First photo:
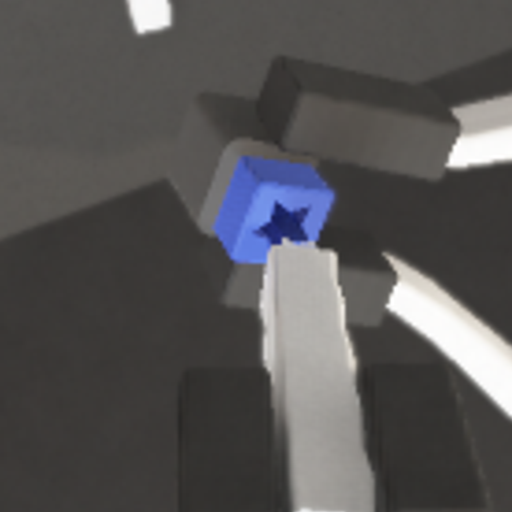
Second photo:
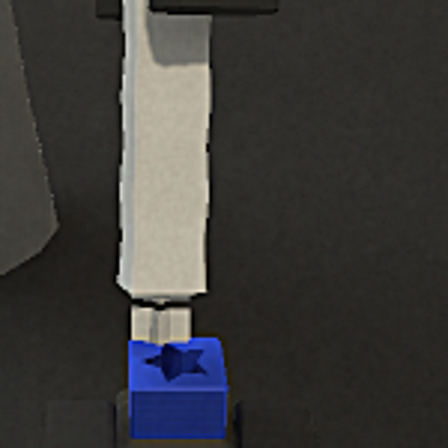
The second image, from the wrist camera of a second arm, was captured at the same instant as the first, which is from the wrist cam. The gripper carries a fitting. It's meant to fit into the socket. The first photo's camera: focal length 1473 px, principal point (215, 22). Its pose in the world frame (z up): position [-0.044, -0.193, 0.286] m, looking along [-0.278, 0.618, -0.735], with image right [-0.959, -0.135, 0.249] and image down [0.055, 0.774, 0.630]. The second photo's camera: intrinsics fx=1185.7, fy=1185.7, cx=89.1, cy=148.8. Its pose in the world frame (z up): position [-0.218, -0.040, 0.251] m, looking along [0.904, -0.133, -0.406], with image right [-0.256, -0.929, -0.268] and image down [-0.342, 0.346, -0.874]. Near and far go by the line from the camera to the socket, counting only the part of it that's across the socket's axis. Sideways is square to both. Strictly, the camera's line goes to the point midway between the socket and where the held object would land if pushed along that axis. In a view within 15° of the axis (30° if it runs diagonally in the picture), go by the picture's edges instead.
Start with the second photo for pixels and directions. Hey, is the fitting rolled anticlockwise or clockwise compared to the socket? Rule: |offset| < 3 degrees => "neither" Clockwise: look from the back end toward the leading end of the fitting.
Anticlockwise
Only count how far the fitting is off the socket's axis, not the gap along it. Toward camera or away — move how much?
0.9 mm away from the camera.
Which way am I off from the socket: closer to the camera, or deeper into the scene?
Closer to the camera.
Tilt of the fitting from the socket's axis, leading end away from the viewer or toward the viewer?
Toward
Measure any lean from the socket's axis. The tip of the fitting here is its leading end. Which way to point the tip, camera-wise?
Away from the camera.
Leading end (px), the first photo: (295, 258)
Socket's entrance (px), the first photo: (283, 227)
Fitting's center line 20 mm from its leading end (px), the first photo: (304, 341)
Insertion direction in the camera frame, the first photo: [-0.33, -0.41, 0.85]
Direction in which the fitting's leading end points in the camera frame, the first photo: [0.00, -0.31, 0.95]
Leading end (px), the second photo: (160, 339)
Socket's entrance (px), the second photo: (176, 361)
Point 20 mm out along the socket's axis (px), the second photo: (180, 212)
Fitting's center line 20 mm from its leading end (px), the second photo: (164, 169)
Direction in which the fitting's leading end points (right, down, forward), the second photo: [-0.02, 1.00, 0.06]
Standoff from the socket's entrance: 3.7 mm
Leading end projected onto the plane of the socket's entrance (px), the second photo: (160, 365)
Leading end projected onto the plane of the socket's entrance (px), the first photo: (284, 242)
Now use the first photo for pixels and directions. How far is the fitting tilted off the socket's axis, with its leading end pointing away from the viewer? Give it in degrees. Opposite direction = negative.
17
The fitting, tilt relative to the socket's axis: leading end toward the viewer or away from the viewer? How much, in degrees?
17 degrees away
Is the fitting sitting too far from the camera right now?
Yes
